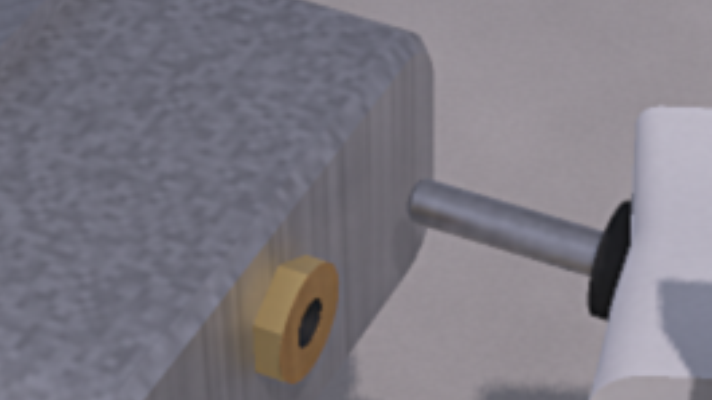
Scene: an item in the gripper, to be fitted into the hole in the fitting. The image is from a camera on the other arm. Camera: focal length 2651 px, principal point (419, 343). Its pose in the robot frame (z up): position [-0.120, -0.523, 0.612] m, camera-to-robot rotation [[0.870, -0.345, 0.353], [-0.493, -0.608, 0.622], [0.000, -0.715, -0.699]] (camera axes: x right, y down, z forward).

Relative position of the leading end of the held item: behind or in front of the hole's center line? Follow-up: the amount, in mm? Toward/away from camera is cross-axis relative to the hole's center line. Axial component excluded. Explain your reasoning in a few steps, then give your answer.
Tip at (414, 198), hole at (309, 322)
Gap along the axis ≈ 1.1 mm
Pushed straight in, it lands at (402, 195)
Its miss has a component of 48.6 px away from the viewer
Scale that way ≈ 4.14 px/mm
Offset = 48.6 / 4.14 = 11.7 mm
Answer: behind, 11.7 mm
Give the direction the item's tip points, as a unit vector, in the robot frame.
[-0.57, 0.82, -0.01]
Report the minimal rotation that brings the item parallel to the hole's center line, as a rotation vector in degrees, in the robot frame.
[1, 0, 0]
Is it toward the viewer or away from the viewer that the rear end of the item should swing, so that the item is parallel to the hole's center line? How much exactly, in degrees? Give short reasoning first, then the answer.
If it were straight, the item would be seen about 71° from end-on
It's seen about 70° from end-on
Its rear end leans 71 - 70 = 1° toward the viewer, so its tip points away from the viewer
Answer: away, 1 degree
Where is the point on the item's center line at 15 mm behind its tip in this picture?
(577, 248)
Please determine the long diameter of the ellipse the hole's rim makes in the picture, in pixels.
54 px
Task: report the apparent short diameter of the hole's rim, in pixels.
19 px
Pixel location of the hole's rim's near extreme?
(300, 320)
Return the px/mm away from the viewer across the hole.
4.4
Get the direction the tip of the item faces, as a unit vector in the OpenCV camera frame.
[-0.90, -0.29, 0.32]
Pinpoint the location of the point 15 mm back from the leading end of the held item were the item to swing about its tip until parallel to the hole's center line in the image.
(577, 250)
